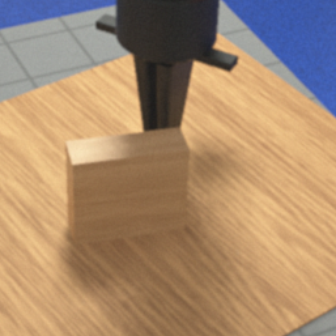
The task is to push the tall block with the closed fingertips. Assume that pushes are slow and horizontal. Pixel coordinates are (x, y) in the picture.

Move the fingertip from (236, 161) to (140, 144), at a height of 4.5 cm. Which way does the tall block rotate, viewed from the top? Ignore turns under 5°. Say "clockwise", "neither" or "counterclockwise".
counterclockwise
